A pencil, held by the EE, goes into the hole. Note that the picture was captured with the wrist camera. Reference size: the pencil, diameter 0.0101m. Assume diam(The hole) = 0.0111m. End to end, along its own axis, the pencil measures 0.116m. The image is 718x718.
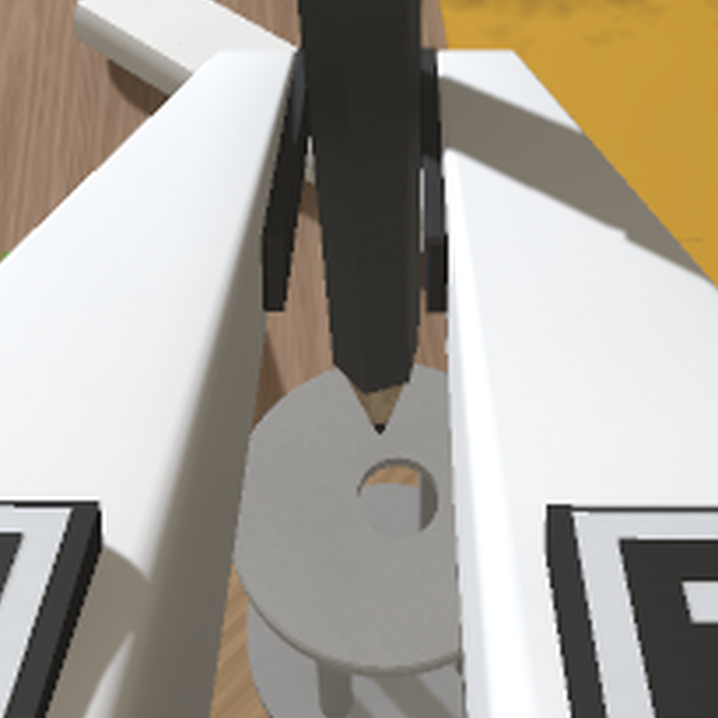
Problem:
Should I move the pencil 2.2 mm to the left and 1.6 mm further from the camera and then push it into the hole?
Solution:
No. That move goes the wrong way. Swing the pencil's rear end 8 degrees further from the camera, pivoting on its lower end. Move the pencil 2.2 mm to the right and 1.6 mm further from the camera. Then push it straight in.

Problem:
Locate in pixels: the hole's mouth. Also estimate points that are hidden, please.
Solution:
(397, 497)

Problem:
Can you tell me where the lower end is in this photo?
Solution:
(380, 429)

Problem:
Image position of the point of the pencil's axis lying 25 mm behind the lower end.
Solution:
(376, 341)

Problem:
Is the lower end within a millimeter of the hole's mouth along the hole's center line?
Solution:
No

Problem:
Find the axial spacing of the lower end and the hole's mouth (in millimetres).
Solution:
20.0 mm

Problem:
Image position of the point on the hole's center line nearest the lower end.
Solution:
(397, 417)

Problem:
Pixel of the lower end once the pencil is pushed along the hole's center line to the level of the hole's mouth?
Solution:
(381, 508)

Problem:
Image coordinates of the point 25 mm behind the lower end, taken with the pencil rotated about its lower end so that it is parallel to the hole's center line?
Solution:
(377, 312)
